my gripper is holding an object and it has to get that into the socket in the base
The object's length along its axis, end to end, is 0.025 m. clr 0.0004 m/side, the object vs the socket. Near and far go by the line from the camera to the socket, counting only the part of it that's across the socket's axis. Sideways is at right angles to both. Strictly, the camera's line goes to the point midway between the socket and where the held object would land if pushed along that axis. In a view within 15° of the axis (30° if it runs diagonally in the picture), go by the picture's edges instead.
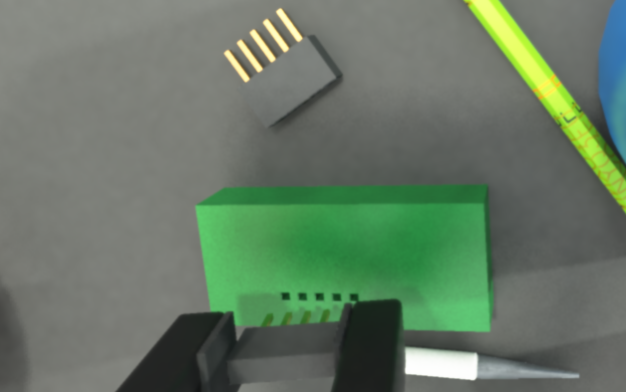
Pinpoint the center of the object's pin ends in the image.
[308, 313]

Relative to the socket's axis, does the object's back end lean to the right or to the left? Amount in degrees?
Right, 7 deg

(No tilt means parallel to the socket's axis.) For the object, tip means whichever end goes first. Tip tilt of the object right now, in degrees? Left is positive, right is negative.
+7°

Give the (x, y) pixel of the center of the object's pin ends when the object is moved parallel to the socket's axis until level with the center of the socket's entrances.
[317, 300]

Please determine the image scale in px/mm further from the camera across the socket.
3.1

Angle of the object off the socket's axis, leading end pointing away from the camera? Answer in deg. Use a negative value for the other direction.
7

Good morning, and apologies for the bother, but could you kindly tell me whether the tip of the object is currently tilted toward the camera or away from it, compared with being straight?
Away

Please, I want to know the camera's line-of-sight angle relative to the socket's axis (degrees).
36 deg

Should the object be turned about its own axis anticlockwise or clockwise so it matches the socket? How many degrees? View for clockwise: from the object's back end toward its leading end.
0 deg

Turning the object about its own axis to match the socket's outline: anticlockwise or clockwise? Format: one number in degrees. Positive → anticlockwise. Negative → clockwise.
0

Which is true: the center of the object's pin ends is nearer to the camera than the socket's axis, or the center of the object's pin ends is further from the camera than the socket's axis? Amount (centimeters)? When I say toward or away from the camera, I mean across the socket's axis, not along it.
Further, 0.10 cm

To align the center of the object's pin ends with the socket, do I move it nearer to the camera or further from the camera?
Nearer

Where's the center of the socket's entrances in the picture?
[319, 297]

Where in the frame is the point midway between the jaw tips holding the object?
[293, 342]

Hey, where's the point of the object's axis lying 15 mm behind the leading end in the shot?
[295, 344]

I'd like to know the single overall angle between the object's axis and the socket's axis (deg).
10 deg
